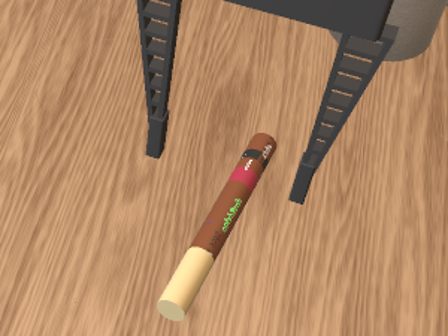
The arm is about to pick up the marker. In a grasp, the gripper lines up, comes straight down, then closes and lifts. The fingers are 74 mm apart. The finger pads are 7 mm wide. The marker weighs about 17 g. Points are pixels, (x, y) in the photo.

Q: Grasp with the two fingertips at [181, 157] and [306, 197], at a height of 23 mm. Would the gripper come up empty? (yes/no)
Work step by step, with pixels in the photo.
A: Way in: clear.
Between the pads: nothing. They close 7 mm short of it.
Answer: yes
